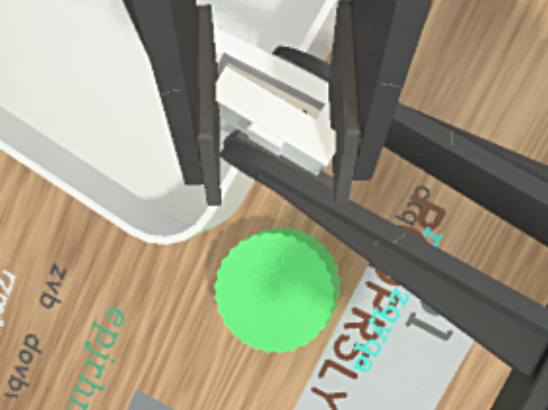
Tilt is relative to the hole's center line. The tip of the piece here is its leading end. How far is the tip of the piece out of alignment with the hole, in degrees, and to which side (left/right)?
3.8 degrees, left
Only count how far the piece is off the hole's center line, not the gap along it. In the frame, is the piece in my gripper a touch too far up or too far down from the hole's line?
down
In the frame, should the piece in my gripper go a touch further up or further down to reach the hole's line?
up
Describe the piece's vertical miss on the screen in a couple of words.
Too far down
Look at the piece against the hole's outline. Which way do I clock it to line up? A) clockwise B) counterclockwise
B
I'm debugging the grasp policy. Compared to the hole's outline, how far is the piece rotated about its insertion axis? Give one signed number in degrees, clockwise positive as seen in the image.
2.6°
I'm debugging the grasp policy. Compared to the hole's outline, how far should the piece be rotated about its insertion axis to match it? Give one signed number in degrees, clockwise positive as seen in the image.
-2.6°
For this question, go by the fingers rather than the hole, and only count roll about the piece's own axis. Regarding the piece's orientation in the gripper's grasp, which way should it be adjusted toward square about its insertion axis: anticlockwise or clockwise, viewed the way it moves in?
Anticlockwise
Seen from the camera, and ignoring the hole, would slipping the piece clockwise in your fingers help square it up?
No
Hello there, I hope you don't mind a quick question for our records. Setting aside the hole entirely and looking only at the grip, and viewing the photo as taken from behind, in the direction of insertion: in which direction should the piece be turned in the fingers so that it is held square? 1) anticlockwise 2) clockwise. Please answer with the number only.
1
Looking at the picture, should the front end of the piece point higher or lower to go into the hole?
lower
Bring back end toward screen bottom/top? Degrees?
Toward screen top, 1.8°
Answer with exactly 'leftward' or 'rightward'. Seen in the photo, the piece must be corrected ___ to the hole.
leftward
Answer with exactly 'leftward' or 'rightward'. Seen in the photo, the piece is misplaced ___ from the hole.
rightward
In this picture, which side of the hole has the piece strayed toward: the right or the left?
It has strayed toward the right.
